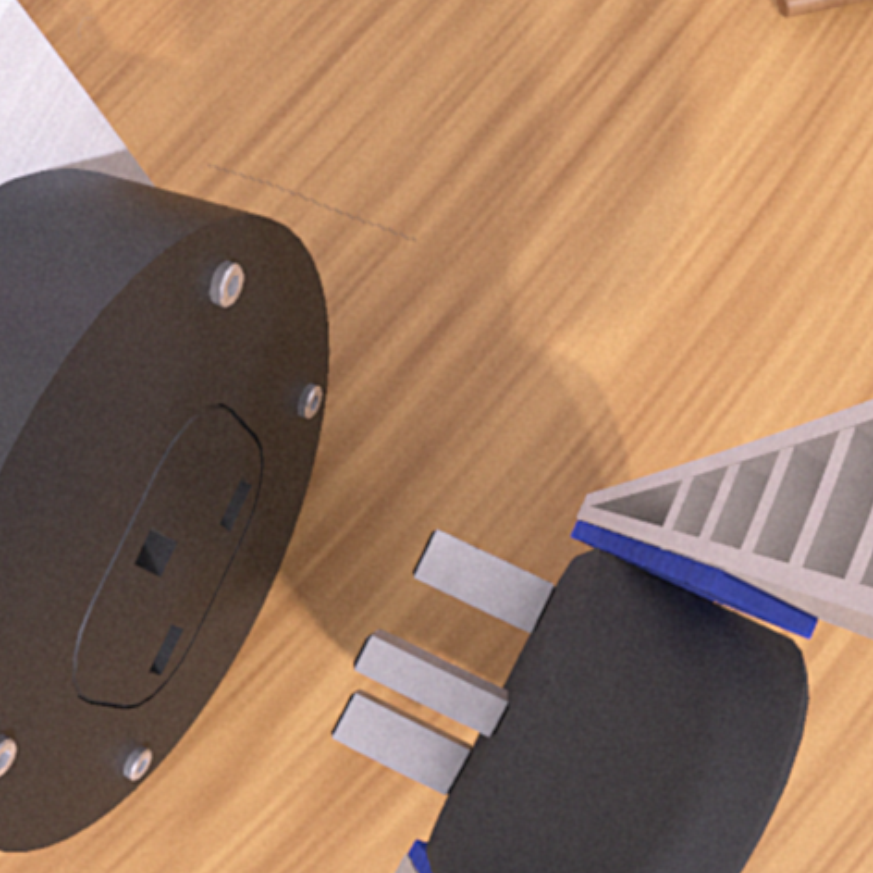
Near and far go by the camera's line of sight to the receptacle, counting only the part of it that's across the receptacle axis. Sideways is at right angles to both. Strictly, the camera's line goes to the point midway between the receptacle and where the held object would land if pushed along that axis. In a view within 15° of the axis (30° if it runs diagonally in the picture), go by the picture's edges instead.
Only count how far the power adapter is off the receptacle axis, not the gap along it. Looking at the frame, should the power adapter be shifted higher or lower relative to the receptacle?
Lower

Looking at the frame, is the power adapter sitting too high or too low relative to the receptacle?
Too high

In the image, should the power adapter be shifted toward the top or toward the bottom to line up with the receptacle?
Toward the bottom

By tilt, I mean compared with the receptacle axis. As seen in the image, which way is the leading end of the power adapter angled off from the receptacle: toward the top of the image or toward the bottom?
top

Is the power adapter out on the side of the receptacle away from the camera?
No

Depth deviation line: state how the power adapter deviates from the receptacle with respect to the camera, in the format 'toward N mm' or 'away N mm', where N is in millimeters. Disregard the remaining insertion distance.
toward 5.0 mm

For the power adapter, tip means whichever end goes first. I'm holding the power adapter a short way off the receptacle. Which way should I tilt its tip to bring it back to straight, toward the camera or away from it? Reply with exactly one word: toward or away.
away

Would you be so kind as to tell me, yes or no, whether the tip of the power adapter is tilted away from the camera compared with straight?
No
